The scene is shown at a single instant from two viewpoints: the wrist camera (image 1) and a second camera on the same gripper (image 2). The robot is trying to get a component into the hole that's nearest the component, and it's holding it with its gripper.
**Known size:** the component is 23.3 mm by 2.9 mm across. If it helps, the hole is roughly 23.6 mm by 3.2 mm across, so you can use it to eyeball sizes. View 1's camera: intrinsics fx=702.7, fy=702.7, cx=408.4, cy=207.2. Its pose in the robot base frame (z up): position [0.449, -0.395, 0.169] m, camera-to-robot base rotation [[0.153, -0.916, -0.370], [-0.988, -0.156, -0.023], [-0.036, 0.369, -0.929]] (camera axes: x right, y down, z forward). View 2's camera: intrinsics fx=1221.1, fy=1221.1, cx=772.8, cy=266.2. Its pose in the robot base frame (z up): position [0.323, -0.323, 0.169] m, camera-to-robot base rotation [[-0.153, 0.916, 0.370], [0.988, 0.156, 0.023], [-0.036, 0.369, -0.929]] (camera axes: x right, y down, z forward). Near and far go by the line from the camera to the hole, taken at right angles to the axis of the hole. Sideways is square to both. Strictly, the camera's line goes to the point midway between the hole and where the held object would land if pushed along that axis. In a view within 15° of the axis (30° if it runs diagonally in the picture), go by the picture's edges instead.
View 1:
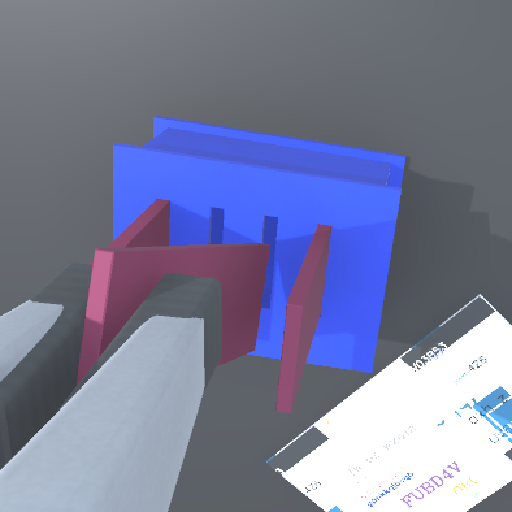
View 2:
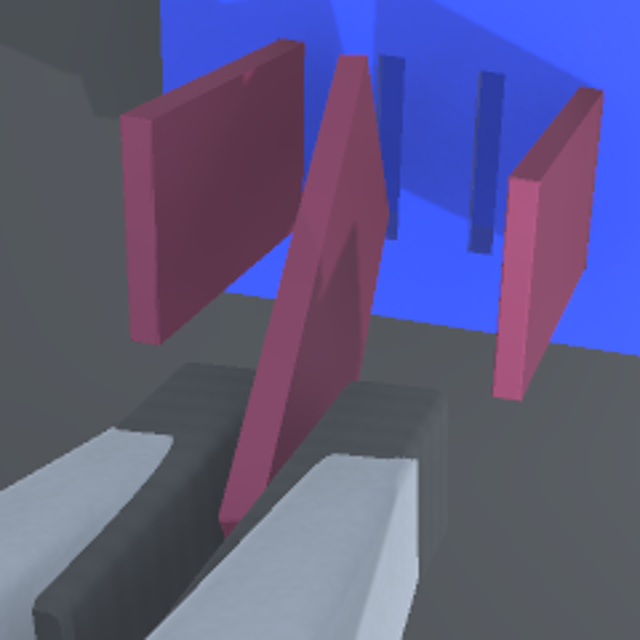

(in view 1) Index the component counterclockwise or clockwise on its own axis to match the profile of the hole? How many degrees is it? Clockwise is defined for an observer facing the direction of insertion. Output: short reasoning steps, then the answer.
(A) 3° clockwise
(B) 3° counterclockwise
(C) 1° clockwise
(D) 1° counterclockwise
Across its leading end, its midline runs from (249, 349) to (264, 243)
Matched to the hole, that would run from (246, 348) to (267, 244)
So it's rolled about 3° counterclockwise
Final answer: A
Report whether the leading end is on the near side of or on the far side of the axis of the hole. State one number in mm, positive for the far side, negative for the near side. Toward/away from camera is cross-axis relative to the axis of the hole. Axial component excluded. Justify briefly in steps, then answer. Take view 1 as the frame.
View 1: leading end at (256, 296), hole at (266, 263)
View 2: leading end at (366, 137), hole at (388, 150)
Let g be the gap along the axis, d the offset away from view 1's camera, and s the offset to the right in view 1
s ≈ 1.2 mm
In view 1 it looks 7.4 mm out along the axis: 0.49 g + 0.87 d - 0.01 s = 7.4
In view 2 it looks 0.8 mm out along the axis: 0.43 g - 0.83 d + 0.37 s = 0.8
Solving: g = 8.3 mm, d = 3.9 mm
Final answer: +3.9
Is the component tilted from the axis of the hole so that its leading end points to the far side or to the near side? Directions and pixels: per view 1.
Far side
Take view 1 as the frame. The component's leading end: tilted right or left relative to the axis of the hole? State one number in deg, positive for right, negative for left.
+17
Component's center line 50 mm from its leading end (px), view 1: (130, 325)
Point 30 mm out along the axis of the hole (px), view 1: (231, 333)
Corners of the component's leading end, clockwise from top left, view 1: (258, 242), (270, 244), (255, 350), (242, 347)
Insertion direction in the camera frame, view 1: [0.04, -0.37, 0.93]
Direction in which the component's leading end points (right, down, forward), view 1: [0.16, 0.04, 0.99]
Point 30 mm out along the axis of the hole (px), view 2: (289, 233)
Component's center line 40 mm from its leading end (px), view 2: (306, 410)
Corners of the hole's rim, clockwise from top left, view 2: (378, 53), (405, 58), (397, 240), (372, 236)
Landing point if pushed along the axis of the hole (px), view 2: (389, 118)
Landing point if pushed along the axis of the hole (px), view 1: (265, 278)
